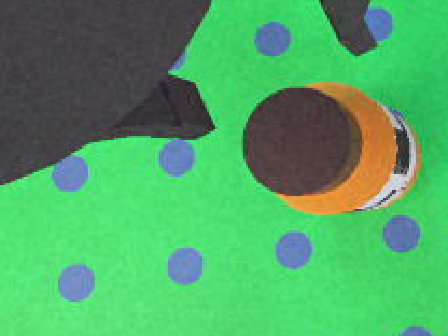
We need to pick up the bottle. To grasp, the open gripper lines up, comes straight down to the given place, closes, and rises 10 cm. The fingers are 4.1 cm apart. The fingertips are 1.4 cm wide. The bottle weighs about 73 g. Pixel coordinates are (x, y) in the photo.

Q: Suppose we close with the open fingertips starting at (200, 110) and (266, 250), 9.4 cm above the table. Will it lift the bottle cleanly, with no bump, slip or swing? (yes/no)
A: no
